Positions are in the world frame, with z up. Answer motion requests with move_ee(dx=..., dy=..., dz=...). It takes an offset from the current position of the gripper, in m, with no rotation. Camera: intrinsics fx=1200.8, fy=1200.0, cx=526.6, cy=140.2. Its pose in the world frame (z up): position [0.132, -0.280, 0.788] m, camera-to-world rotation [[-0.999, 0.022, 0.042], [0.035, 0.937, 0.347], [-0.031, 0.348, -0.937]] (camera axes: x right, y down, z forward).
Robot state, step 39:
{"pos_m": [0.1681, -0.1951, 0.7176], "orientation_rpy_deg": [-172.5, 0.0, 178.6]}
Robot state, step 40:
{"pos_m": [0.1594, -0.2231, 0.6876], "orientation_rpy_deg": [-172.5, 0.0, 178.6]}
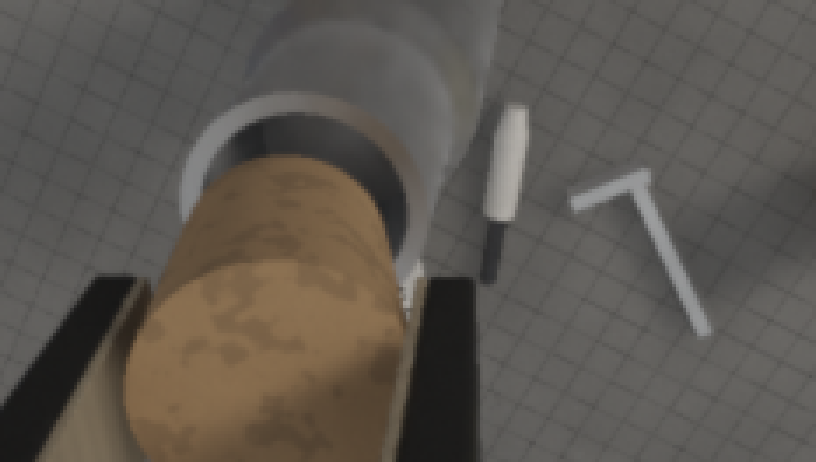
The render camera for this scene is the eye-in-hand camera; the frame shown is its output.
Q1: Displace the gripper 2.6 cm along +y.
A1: move_ee(dx=0.0000, dy=0.0260, dz=0.0000)
